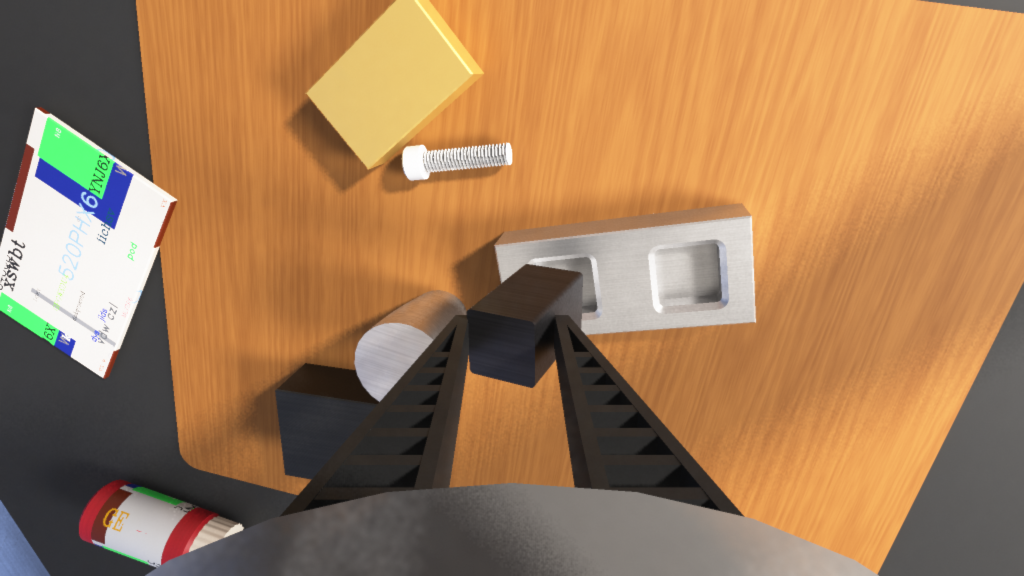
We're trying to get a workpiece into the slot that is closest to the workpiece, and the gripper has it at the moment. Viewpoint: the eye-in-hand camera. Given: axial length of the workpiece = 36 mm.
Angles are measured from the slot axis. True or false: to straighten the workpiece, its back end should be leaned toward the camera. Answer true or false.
true
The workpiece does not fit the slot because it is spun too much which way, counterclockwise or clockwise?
clockwise
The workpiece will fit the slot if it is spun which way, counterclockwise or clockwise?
counterclockwise
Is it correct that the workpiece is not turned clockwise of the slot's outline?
No
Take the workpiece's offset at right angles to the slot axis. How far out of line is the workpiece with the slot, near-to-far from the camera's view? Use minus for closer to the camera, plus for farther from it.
-6 mm
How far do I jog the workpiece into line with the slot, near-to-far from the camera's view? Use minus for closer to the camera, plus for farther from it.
+6 mm
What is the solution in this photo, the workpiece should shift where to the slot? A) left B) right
B
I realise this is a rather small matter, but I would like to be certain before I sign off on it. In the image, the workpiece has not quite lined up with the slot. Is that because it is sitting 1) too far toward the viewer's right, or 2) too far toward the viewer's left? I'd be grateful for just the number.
2
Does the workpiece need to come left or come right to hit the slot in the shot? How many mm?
Right, 3 mm
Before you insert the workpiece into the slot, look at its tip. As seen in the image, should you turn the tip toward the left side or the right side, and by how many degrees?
The left side, 14 degrees
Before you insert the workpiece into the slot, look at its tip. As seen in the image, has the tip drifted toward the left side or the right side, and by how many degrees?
The right side, 14 degrees
